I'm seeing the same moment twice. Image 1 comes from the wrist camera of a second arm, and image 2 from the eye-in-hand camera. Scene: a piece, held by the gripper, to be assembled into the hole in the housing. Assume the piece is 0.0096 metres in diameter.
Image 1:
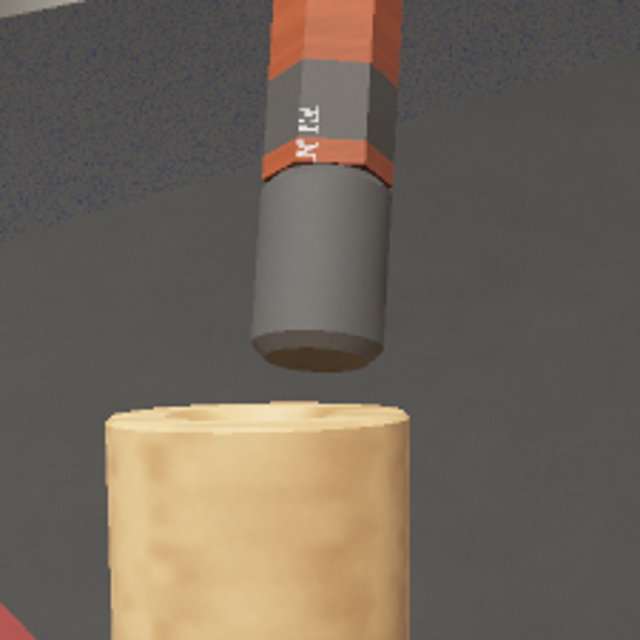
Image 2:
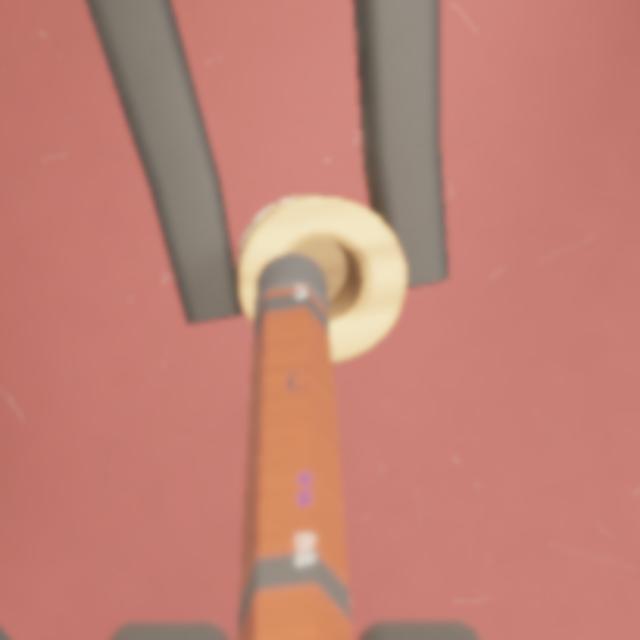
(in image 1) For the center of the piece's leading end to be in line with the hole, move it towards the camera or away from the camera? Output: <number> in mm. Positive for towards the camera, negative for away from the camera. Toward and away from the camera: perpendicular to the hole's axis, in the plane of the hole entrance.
-1
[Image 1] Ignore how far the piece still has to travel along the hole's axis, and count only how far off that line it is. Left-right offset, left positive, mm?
-4 mm
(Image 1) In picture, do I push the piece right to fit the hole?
No
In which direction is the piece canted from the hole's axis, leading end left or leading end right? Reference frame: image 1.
left
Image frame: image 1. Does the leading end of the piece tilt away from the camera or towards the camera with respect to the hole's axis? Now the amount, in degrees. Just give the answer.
towards, 16 deg
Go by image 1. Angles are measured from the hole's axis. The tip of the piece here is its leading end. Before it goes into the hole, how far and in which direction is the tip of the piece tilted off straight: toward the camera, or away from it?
16° toward the camera
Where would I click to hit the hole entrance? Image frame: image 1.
(256, 413)
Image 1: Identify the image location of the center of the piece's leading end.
(316, 360)
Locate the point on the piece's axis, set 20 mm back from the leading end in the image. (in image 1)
(332, 95)
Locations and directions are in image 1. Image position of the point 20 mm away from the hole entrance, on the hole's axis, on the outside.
(251, 132)
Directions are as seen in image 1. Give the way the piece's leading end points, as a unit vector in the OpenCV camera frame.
[-0.07, 0.99, -0.12]
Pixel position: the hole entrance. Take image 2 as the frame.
(322, 281)
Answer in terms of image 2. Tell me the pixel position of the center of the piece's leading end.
(290, 284)
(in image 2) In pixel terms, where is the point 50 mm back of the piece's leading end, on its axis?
(292, 446)
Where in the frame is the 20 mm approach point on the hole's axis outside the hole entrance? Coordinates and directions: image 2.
(333, 291)
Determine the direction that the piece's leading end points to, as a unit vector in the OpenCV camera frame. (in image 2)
[0.02, -0.43, 0.90]
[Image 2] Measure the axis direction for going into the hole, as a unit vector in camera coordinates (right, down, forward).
[-0.02, -0.16, 0.99]
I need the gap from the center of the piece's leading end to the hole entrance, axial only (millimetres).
4 mm
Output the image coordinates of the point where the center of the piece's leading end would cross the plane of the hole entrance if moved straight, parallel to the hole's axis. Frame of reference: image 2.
(289, 282)
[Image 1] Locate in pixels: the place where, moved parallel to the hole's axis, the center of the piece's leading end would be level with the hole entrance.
(317, 413)
